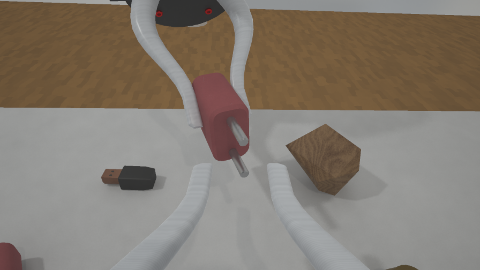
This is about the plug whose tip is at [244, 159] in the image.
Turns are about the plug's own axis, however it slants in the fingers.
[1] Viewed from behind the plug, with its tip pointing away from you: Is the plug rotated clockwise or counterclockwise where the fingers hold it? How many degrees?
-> clockwise, 4°
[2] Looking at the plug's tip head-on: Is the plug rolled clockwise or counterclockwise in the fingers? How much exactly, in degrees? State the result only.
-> counterclockwise, 4°
